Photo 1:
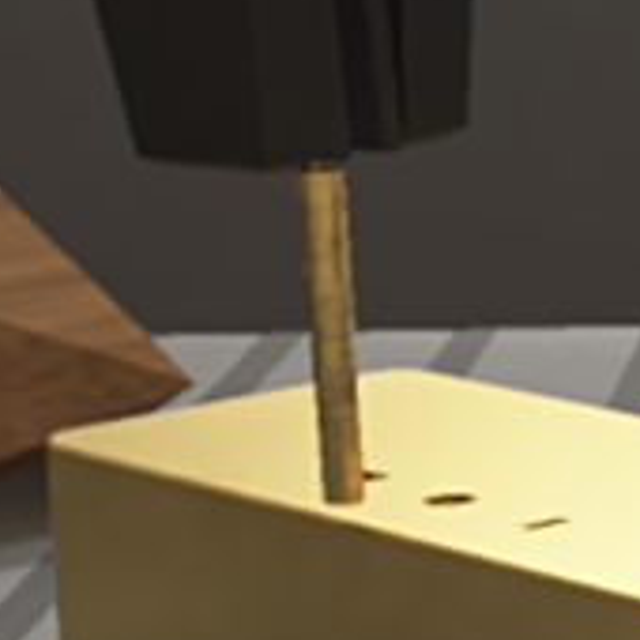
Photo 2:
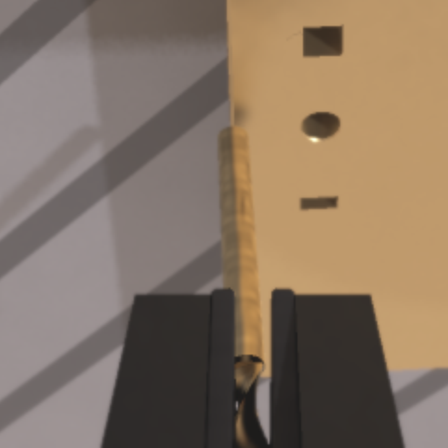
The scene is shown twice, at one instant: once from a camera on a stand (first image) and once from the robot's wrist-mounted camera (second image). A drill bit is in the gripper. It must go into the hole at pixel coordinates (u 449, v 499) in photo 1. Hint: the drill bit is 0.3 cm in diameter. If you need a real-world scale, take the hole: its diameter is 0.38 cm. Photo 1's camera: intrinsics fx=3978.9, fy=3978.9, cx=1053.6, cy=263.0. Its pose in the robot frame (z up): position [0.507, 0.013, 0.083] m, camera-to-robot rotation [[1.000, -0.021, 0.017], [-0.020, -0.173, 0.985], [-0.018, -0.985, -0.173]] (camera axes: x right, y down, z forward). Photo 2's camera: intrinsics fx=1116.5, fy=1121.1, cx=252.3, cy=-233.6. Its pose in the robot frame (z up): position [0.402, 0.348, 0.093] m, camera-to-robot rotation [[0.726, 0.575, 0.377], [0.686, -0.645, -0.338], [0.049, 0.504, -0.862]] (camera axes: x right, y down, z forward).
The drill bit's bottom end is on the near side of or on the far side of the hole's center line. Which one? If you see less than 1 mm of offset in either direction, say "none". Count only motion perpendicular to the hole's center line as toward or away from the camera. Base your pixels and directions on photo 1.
Near side
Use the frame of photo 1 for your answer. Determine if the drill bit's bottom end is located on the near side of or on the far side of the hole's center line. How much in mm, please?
Near side, 4.5 mm
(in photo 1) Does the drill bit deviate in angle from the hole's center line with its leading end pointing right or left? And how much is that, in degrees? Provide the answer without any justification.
Right, 1.3°
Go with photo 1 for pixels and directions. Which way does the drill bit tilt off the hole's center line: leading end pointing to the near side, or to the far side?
Near side
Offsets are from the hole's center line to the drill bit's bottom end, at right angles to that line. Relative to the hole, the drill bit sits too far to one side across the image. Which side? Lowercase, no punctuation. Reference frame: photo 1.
left
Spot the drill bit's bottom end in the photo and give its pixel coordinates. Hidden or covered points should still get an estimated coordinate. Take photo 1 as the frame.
(344, 503)
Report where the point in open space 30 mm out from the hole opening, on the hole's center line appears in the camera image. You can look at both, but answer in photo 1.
(430, 86)
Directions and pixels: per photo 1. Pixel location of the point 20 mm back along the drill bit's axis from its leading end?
(324, 223)
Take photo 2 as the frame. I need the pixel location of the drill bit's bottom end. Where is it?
(232, 135)
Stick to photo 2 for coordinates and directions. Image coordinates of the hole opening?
(320, 126)
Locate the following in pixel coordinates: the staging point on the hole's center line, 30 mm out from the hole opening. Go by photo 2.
(362, 443)
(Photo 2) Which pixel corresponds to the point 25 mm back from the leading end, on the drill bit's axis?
(246, 383)
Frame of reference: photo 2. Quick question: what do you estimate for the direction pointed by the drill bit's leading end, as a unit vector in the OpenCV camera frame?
[-0.06, -0.46, 0.89]
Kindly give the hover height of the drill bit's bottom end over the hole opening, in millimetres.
1.2 mm
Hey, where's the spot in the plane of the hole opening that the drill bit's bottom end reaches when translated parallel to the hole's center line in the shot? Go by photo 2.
(232, 126)
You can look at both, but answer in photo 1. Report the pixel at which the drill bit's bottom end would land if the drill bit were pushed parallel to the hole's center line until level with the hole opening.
(345, 519)
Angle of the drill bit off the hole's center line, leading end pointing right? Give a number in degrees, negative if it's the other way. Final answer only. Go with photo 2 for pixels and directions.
-0.7
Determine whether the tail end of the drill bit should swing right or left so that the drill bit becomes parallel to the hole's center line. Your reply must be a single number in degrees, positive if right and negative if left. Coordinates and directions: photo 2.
-0.7
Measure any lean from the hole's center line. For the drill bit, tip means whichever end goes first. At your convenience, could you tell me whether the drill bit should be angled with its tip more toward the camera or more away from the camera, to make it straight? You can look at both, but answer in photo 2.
Toward
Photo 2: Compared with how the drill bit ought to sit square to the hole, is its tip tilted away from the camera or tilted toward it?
Away from the camera
